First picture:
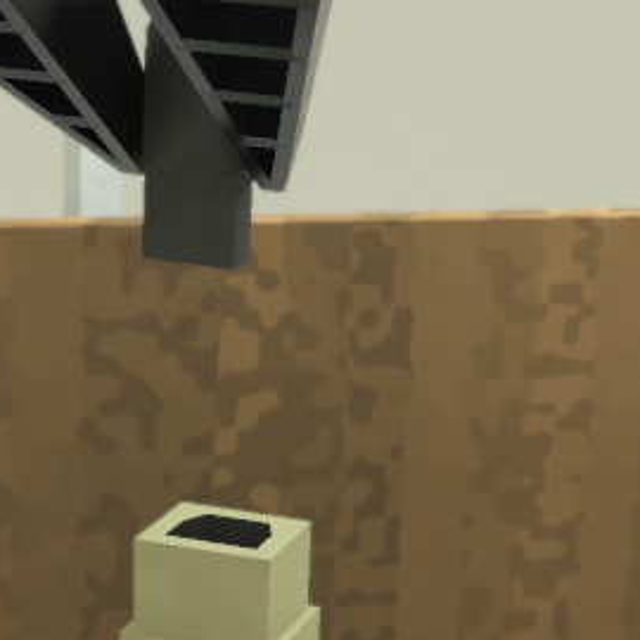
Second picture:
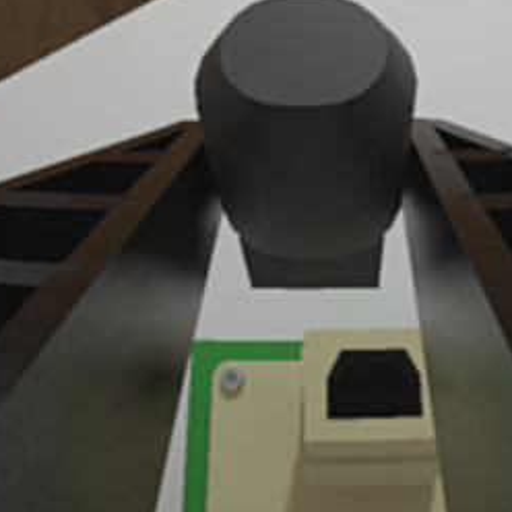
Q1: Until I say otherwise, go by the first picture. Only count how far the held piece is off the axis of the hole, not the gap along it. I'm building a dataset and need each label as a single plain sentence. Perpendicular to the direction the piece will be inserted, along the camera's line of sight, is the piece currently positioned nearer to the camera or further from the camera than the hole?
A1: It is positioned further from the camera.
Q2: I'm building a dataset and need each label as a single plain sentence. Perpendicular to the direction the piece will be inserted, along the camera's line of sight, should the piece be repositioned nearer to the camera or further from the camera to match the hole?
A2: It should be repositioned nearer to the camera.
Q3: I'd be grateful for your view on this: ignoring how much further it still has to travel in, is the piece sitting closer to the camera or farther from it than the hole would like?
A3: farther
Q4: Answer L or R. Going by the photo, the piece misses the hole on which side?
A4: L
